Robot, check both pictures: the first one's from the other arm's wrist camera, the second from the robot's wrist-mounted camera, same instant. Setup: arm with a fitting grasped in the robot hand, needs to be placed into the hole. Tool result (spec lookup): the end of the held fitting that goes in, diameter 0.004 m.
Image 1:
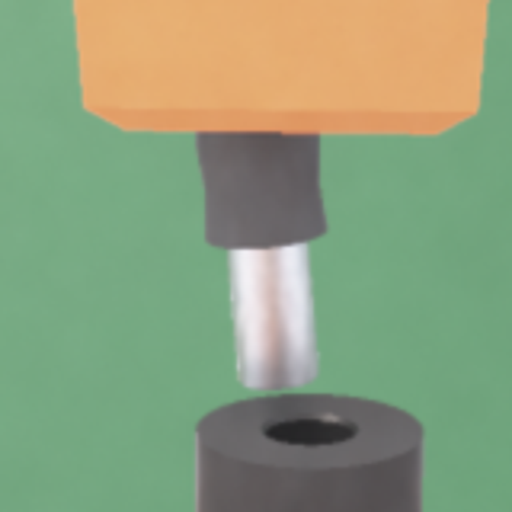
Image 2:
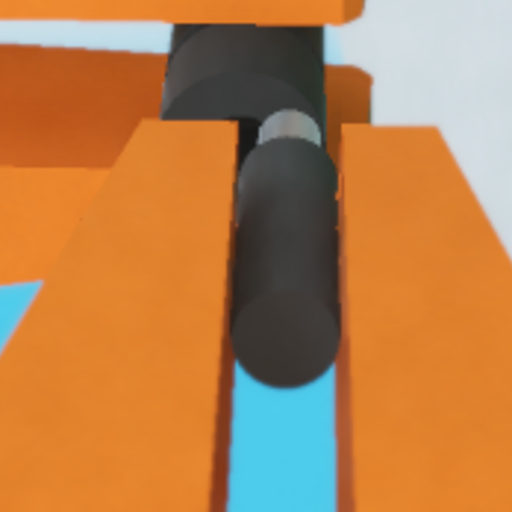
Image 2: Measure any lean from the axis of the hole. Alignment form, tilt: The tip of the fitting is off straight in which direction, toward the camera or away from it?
The tip is off straight by 5° away from the camera.
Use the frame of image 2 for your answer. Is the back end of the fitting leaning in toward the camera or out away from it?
toward
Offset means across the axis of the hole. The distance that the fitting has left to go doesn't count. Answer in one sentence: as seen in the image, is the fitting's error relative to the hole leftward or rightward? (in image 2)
Its error is rightward.
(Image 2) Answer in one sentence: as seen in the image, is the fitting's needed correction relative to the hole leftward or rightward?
Its needed correction is leftward.
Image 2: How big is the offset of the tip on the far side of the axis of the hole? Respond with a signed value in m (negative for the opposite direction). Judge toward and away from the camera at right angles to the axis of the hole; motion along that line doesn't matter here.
-0.0017
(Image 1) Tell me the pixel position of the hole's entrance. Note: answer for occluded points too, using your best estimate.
(309, 429)
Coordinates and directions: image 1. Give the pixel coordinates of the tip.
(279, 377)
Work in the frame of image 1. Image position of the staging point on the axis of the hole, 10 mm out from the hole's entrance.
(311, 227)
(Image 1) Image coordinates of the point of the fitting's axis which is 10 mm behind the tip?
(261, 180)
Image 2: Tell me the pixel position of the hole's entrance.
(241, 149)
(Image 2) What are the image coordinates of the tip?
(289, 138)
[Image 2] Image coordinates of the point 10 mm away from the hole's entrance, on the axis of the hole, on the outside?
(236, 224)
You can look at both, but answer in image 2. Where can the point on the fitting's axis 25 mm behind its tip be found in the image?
(285, 311)
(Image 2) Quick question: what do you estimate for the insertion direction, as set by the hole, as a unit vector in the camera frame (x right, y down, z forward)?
[0.01, -0.31, 0.95]
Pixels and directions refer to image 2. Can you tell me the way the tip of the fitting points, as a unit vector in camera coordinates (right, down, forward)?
[0.01, -0.22, 0.97]
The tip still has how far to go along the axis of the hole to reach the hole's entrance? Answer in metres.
0.0016 m
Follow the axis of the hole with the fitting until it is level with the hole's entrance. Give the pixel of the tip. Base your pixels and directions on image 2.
(289, 127)
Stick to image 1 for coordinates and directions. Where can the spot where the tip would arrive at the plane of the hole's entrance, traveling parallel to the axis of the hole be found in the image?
(278, 408)
